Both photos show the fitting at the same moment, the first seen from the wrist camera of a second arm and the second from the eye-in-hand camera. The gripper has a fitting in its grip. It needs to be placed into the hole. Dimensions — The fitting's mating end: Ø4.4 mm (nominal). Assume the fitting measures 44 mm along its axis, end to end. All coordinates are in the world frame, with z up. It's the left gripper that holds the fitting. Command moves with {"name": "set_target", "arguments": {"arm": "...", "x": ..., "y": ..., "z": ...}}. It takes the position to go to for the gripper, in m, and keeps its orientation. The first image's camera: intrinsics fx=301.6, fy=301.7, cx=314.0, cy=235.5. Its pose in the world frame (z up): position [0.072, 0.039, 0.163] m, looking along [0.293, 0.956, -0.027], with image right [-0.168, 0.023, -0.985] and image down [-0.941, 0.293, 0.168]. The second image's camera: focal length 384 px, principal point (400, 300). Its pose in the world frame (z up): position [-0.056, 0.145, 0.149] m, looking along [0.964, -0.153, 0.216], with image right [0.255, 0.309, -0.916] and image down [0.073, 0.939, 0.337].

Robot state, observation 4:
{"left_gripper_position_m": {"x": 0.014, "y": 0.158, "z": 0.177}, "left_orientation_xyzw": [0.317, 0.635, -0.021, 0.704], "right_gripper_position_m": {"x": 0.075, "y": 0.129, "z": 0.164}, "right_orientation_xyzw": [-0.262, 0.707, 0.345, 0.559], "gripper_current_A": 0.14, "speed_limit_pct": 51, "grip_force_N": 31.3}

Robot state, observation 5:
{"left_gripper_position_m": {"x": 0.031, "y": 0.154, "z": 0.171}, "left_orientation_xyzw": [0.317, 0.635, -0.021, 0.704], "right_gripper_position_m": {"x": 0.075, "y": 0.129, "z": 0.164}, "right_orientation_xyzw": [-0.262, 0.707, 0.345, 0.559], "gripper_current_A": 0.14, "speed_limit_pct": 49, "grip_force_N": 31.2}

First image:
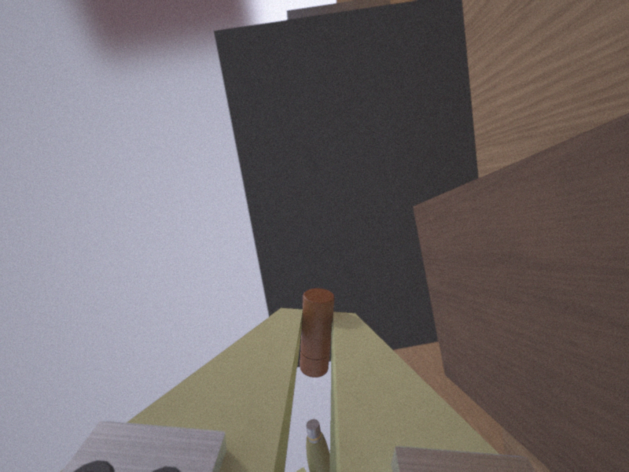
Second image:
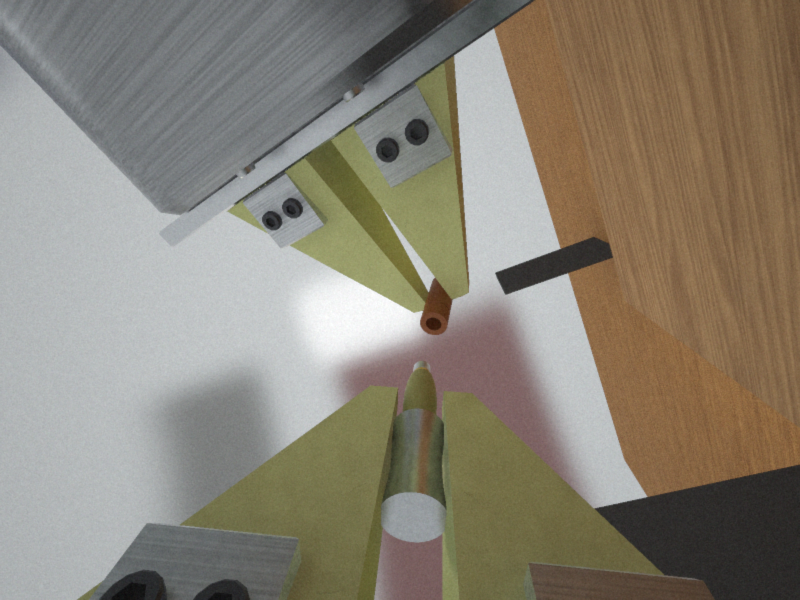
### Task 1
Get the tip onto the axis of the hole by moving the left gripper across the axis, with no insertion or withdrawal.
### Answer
{"name": "set_target", "arguments": {"arm": "left", "x": 0.032, "y": 0.155, "z": 0.172}}
